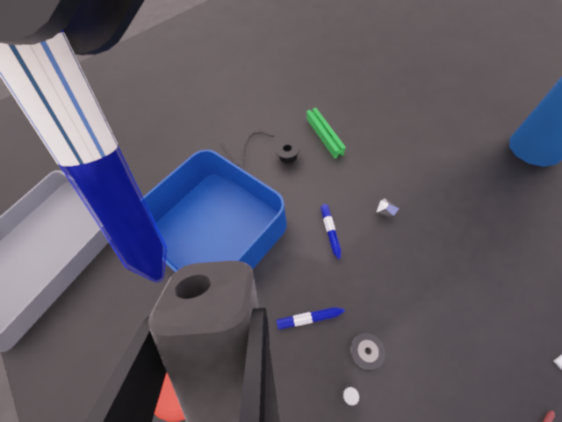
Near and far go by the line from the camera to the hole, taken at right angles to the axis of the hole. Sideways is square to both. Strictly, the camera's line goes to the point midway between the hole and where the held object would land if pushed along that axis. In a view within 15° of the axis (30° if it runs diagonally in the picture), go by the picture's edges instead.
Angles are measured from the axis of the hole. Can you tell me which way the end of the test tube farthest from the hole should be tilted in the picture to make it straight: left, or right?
Right

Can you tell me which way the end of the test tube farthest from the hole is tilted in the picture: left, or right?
Left

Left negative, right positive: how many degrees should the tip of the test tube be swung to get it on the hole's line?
-6°

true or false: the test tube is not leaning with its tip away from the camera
false

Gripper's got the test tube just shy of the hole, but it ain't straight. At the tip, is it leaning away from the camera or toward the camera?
Away

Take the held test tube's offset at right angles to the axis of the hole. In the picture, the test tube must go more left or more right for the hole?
More right

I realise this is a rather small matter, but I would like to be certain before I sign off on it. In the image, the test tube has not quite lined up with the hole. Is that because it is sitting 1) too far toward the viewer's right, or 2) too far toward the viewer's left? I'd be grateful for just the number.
2

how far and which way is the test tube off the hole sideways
8.2 mm left

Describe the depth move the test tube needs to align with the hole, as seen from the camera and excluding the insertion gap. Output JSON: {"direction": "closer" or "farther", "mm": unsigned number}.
{"direction": "farther", "mm": 9.9}

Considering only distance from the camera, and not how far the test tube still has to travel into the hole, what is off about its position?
It is too close to the camera

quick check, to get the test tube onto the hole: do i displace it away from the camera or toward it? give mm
away from the camera, 9.9 mm
